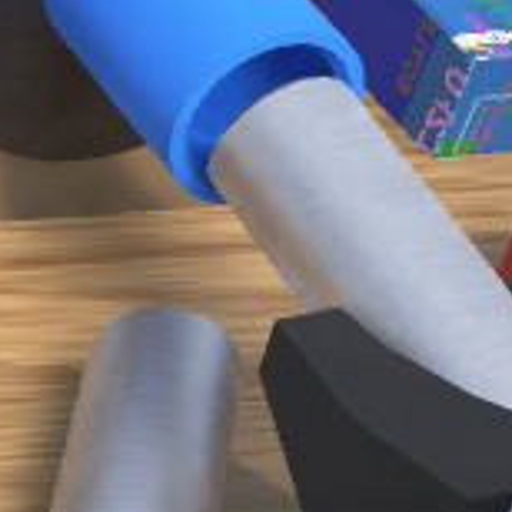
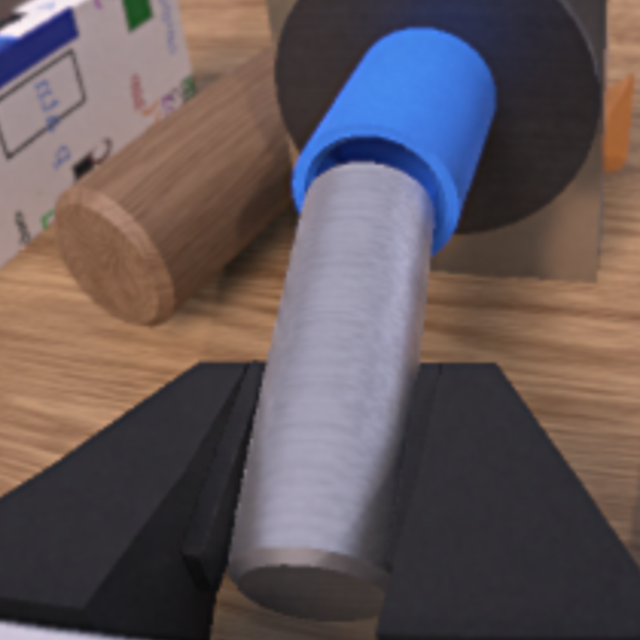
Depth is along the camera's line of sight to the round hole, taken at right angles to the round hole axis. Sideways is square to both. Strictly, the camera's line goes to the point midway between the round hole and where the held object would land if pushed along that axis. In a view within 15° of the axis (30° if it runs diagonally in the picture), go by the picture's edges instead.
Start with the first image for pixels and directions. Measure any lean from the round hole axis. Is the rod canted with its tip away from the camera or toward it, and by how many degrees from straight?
Tip toward the camera, 12°
